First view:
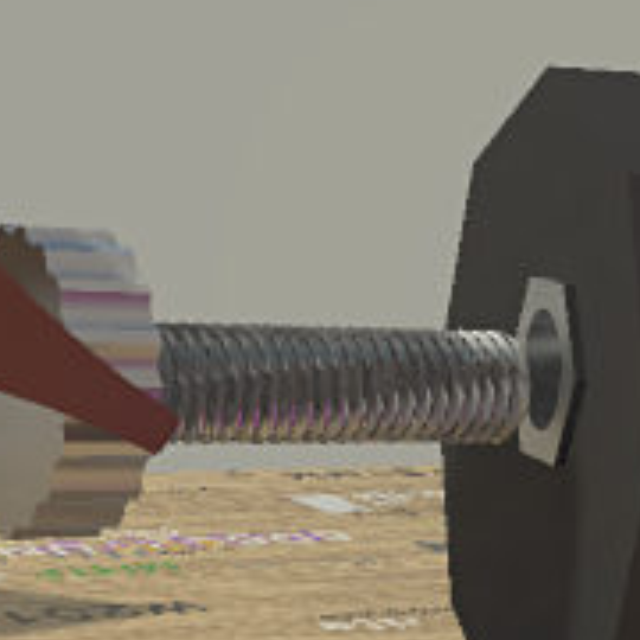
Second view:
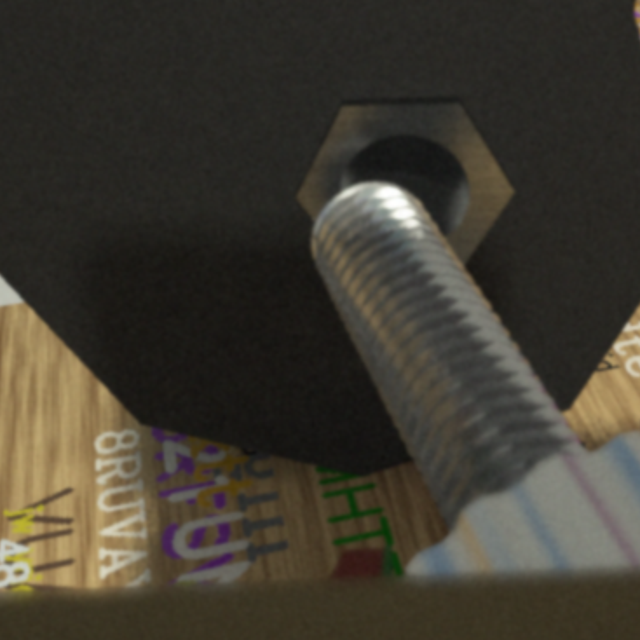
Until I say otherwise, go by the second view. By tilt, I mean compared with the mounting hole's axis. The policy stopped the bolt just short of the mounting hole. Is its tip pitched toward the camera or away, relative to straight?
Its tip is pitched away from the camera.
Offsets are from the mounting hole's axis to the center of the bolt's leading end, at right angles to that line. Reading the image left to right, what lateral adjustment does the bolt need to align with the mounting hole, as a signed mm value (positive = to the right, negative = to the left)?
+6.2 mm
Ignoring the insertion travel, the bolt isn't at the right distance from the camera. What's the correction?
Bring it closer to the camera.
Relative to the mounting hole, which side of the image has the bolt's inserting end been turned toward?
Left
